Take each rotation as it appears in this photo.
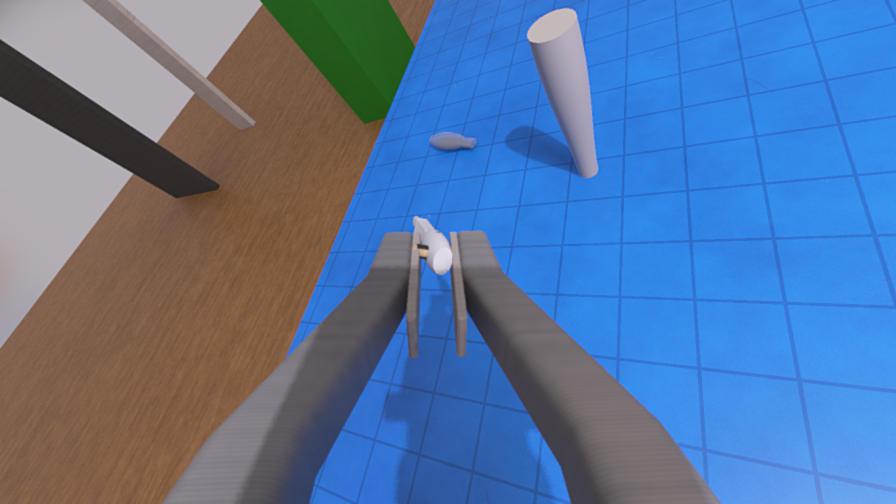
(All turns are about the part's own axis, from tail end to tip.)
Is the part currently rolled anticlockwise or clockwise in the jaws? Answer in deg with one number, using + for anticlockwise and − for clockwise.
-13
